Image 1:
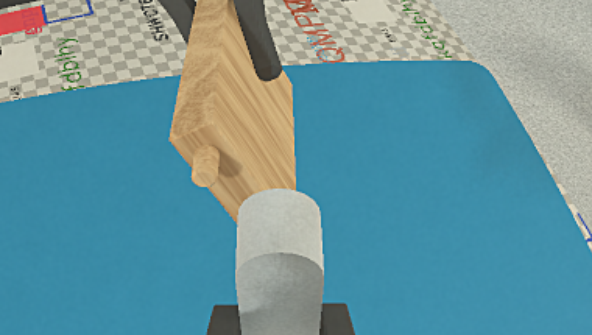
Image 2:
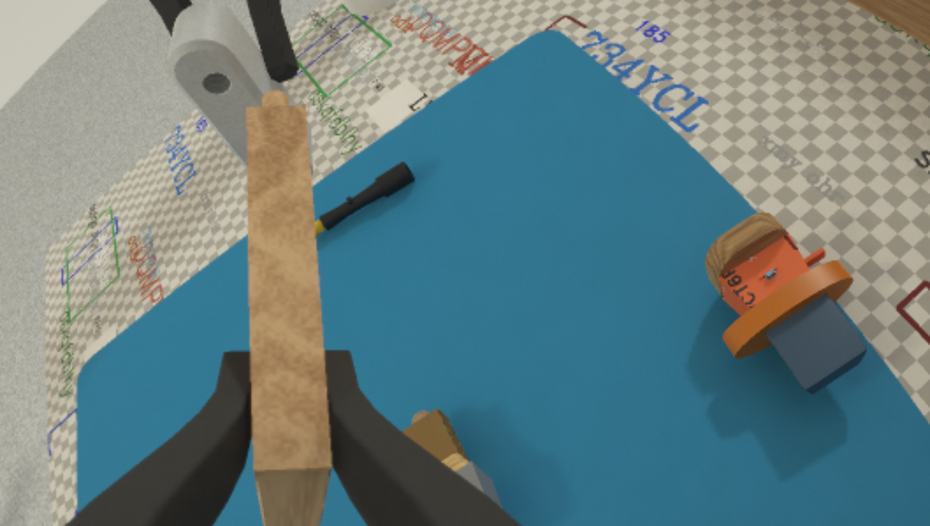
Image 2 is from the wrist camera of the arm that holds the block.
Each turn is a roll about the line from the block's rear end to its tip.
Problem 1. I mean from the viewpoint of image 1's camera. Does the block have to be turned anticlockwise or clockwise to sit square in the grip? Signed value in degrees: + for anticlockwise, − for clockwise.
0
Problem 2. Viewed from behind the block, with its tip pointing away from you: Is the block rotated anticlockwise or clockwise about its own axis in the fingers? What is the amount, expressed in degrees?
0°
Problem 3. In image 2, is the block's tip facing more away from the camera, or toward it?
away
